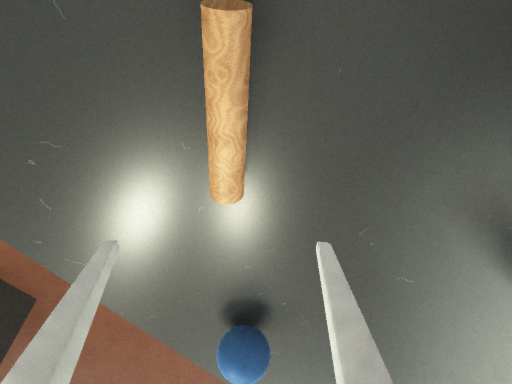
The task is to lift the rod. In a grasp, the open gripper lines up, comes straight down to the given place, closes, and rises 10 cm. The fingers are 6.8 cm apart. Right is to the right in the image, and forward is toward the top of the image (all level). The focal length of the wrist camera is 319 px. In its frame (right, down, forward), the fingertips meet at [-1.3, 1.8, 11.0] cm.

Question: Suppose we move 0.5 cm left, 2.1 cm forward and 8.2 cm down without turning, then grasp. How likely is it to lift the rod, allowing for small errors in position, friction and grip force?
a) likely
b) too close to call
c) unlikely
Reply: b

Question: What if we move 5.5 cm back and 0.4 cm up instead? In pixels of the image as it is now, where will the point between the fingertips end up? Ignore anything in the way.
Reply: [226, 328]

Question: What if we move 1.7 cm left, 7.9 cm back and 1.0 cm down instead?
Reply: [199, 324]

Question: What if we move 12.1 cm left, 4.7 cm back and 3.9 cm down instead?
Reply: [5, 241]

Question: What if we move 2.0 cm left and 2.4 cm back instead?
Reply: [170, 282]
